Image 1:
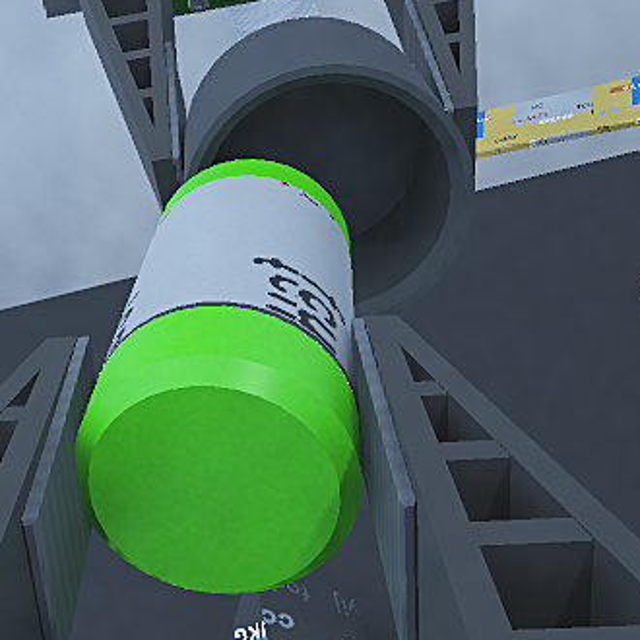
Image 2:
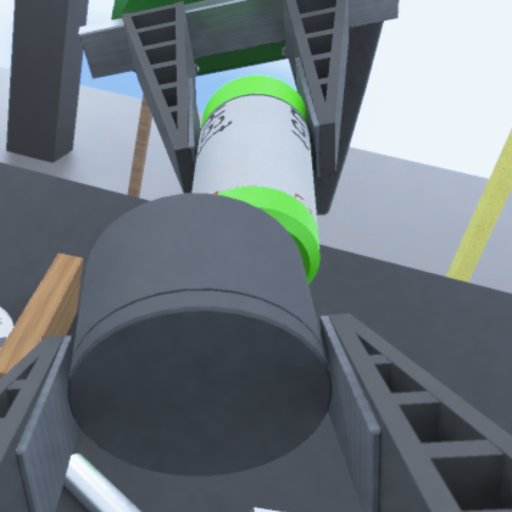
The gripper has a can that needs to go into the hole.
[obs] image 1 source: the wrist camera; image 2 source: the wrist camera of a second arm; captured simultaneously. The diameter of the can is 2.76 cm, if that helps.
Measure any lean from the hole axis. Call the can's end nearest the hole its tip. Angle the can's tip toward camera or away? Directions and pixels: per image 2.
toward
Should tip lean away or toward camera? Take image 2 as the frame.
toward
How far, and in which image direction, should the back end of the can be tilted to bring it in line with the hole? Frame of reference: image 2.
6° to the left
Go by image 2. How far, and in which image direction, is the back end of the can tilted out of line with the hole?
6° to the right
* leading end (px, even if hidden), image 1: (252, 245)
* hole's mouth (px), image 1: (327, 206)
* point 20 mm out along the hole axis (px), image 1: (345, 266)
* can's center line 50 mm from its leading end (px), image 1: (220, 443)
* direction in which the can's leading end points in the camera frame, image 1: [0.16, -0.42, 0.89]
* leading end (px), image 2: (250, 267)
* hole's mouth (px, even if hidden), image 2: (193, 284)
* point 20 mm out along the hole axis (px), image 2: (190, 225)
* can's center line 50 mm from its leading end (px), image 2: (253, 136)
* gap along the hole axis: 5.9 mm
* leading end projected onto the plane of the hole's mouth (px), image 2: (253, 286)
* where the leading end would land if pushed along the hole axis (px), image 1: (250, 228)
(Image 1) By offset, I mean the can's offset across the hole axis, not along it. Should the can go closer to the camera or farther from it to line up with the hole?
Closer
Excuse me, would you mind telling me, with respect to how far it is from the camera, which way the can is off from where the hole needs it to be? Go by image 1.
Too far from the camera
